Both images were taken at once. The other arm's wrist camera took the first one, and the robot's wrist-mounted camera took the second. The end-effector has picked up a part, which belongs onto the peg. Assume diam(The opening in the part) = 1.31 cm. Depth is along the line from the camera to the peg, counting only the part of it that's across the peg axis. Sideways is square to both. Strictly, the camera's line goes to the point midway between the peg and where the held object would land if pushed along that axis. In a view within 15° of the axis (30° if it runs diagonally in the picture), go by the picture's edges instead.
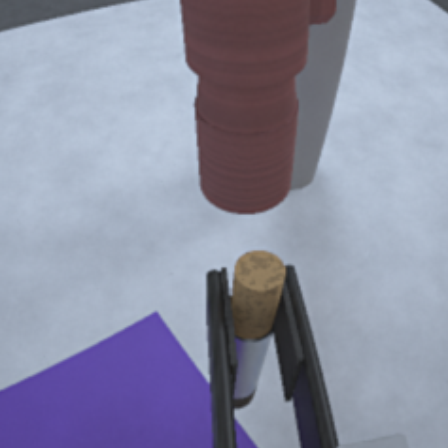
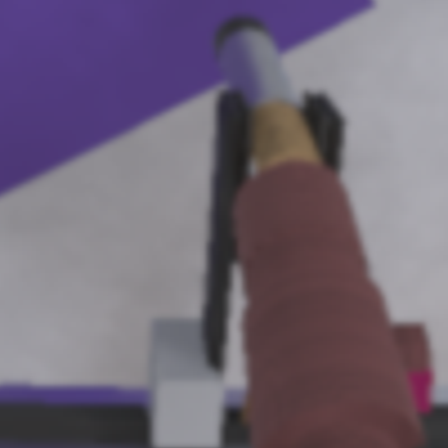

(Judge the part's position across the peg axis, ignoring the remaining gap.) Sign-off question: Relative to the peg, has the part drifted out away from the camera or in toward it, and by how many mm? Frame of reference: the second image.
In toward the camera, 7.6 mm

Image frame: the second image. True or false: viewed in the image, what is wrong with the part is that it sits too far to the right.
False

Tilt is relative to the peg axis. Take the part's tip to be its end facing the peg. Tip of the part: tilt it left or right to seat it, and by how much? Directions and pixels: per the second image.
Left by 4°
